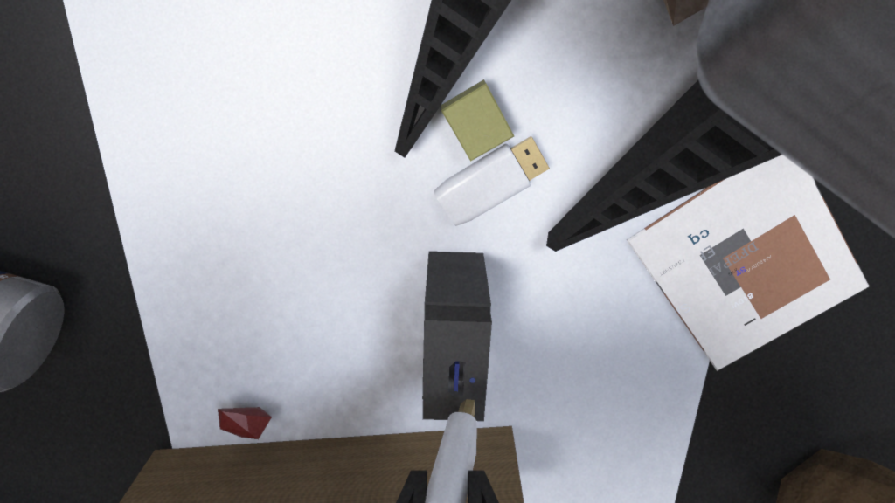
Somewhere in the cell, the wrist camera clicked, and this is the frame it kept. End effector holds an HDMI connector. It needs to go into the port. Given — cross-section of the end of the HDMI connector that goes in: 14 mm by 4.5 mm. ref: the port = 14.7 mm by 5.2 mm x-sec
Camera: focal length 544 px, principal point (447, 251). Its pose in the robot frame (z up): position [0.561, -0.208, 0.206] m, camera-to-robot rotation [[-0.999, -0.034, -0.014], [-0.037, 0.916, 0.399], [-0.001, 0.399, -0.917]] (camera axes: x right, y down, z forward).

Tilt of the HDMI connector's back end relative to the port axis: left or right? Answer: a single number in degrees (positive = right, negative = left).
-12

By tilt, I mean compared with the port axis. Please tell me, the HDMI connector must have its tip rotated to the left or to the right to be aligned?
To the left.
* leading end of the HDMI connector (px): (467, 416)
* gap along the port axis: 11 mm

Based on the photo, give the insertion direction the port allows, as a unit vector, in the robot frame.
[0.00, 0.00, -1.00]
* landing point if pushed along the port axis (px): (466, 393)

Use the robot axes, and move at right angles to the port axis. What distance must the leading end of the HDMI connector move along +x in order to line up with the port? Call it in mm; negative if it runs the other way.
4
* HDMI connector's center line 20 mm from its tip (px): (455, 461)
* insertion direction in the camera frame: [0.00, -0.40, 0.92]
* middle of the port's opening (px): (456, 379)
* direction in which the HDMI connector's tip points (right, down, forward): [0.20, -0.39, 0.90]
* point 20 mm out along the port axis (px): (457, 419)
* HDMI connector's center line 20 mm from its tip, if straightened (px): (469, 463)

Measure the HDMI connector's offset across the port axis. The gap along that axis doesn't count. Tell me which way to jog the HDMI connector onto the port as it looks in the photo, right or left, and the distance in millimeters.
Left, 3 millimeters

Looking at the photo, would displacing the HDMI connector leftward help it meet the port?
Yes

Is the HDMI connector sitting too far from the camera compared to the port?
Yes

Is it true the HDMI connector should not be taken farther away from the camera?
Yes
